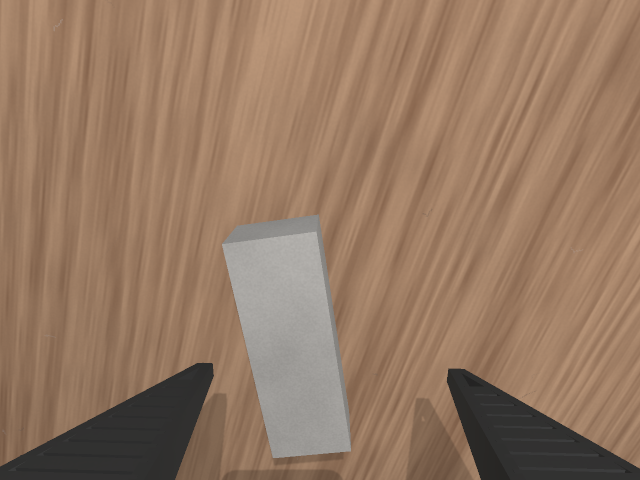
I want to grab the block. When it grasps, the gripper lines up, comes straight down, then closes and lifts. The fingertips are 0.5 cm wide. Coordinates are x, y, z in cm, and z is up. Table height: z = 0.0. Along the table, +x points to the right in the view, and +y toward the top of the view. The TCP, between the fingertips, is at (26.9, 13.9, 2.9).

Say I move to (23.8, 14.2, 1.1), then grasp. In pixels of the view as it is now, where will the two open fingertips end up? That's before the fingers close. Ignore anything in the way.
(136, 326) and (339, 330)

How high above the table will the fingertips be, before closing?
1.1 cm

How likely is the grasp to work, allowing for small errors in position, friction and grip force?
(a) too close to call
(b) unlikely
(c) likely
a

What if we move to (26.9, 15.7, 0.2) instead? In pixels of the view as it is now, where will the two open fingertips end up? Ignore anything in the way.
(231, 276) and (430, 279)

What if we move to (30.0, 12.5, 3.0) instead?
(318, 410) and (549, 416)
